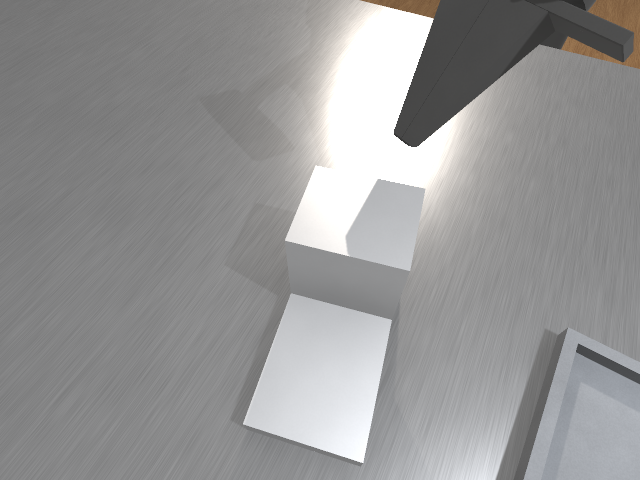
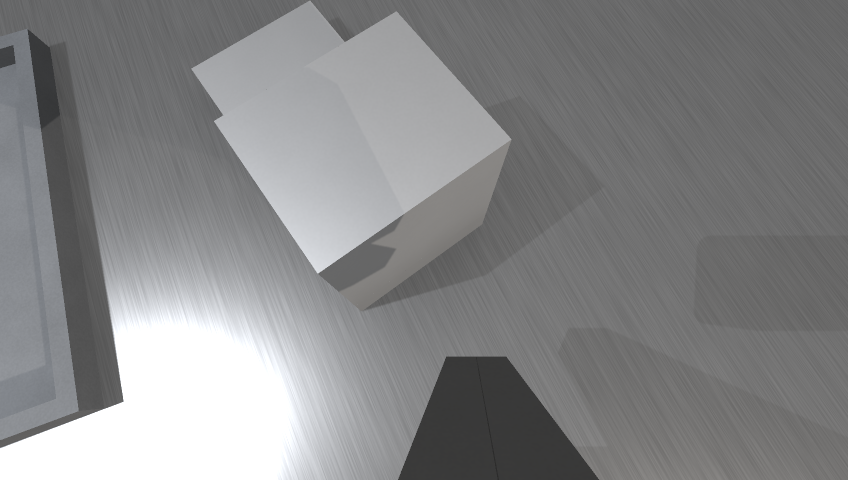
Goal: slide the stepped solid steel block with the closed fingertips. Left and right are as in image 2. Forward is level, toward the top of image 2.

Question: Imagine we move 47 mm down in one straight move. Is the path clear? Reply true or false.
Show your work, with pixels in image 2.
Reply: Path of the gripper's tip: [474, 370] to [461, 370]
Height above the table: 60 mm to 13 mm
Nothing is in the way.
Answer: true

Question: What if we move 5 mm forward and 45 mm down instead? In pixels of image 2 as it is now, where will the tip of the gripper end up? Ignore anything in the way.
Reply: [461, 353]

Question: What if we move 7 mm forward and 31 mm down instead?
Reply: [464, 346]

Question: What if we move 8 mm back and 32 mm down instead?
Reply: [465, 400]

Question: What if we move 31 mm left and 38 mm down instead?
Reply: [363, 370]
